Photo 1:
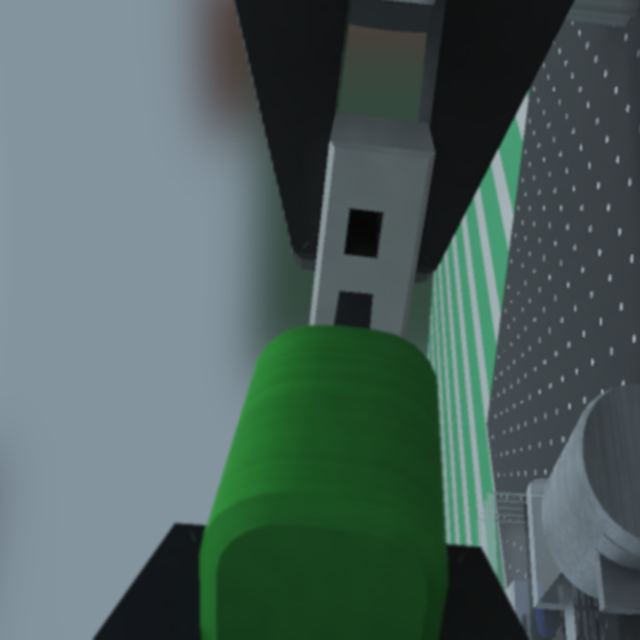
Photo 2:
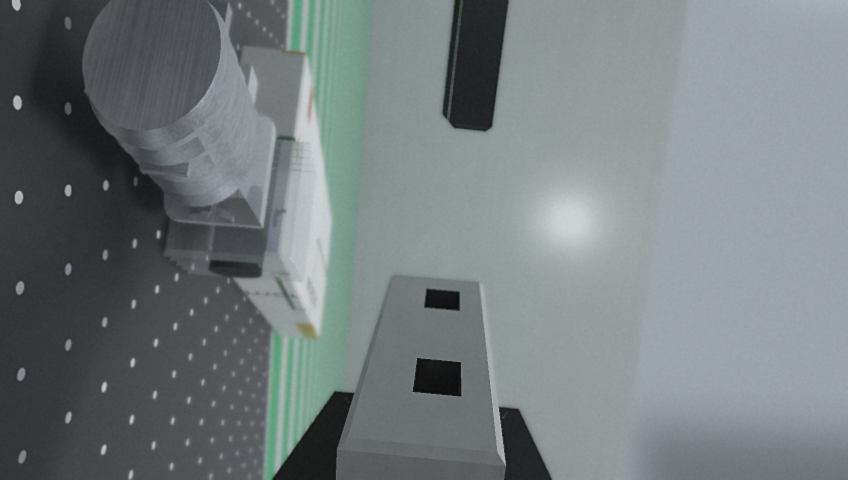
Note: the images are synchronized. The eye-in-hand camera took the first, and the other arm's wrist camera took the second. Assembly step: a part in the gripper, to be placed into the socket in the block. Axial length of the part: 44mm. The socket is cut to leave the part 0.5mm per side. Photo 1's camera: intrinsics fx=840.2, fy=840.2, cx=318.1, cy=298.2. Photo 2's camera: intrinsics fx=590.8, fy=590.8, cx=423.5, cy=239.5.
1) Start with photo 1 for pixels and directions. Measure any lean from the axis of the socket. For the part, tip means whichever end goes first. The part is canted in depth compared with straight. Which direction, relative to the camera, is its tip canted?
Toward the camera
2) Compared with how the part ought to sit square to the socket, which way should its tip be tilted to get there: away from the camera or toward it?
Away from the camera
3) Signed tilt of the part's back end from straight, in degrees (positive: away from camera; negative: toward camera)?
+3°
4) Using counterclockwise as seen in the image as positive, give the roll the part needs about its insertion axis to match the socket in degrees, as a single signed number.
-3
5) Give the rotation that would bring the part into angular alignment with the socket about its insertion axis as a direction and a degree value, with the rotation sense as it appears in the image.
clockwise 3 deg
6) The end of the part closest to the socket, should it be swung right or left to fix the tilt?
It should be swung left.
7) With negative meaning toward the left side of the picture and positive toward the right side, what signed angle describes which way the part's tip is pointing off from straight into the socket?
+2°
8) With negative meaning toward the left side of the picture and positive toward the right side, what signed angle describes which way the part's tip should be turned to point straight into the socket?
-2°
